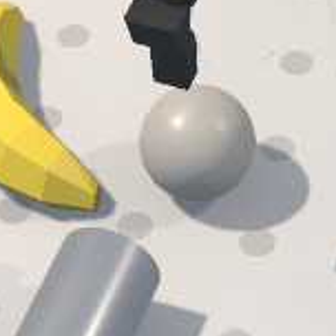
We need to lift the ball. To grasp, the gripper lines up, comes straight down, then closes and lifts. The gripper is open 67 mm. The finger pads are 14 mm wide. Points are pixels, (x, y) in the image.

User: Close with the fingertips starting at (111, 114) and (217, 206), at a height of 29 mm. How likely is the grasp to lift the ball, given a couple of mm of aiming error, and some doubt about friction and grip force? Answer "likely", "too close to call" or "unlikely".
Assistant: too close to call
